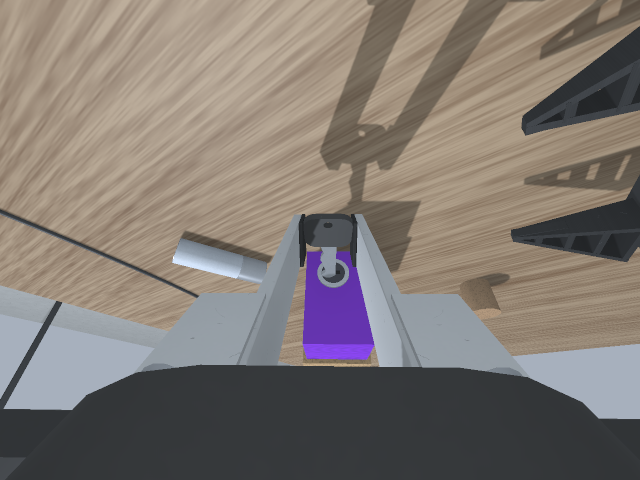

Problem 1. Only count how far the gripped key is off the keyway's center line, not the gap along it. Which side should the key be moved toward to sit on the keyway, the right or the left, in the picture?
right

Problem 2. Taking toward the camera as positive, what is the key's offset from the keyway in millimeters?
6 mm

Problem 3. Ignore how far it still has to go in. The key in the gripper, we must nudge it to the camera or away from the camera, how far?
Away from the camera, 6 mm.

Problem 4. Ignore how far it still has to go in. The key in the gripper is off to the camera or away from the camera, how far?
To the camera, 6 mm.
